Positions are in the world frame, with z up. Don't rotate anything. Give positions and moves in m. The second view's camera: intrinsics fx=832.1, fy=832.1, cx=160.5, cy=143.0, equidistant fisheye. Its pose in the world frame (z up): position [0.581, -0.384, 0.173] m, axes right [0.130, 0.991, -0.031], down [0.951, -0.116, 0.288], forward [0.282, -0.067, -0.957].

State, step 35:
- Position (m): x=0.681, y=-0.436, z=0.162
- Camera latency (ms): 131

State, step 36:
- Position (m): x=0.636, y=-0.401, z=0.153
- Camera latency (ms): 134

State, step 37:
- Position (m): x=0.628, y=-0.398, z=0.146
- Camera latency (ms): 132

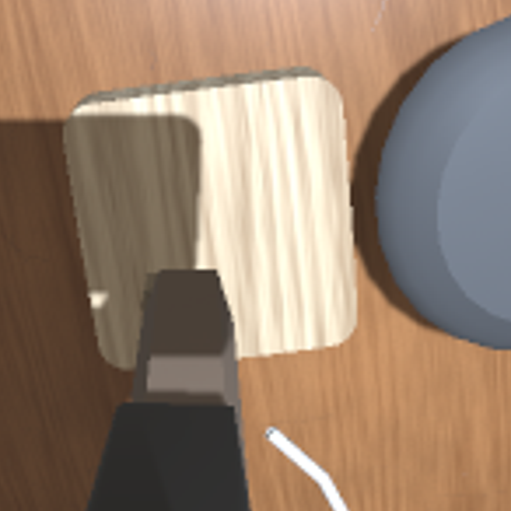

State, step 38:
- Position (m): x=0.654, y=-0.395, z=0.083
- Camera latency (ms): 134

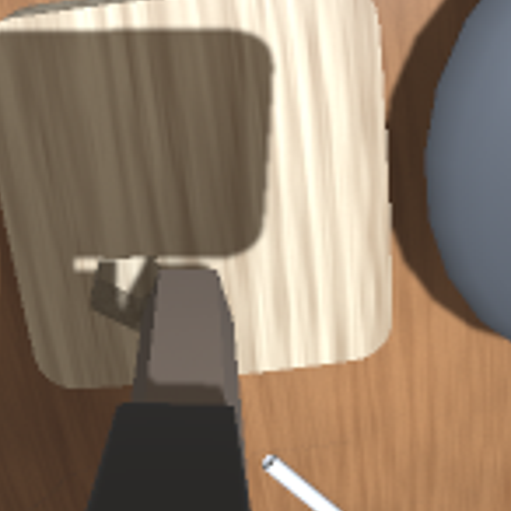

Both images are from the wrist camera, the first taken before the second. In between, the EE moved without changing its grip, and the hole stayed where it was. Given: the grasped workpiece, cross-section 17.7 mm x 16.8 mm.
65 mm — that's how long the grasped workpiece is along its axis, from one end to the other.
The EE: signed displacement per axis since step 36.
x=0.018, y=0.006, z=-0.070
